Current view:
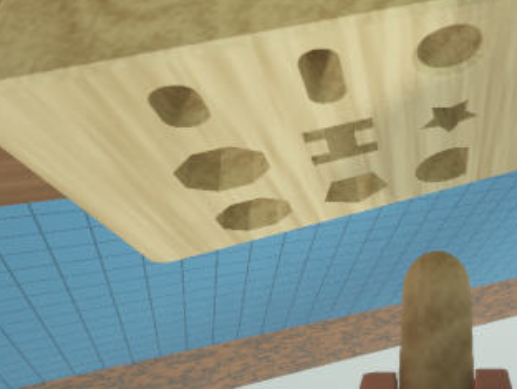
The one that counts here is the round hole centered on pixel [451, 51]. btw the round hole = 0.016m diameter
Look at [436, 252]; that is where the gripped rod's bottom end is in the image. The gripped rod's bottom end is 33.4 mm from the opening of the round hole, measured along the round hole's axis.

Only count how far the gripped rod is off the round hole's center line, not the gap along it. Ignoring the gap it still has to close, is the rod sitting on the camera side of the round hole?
No
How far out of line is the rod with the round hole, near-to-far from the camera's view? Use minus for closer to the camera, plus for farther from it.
+25.5 mm
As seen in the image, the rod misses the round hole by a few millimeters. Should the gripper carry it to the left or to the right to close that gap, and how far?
To the right, 15.5 mm
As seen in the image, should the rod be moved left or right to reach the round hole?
Right
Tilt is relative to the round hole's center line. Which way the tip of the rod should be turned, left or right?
It should be turned to the left.
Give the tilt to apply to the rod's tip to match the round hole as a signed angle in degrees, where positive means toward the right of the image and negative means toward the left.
-14°
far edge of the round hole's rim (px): [455, 70]
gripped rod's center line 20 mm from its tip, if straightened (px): [461, 359]
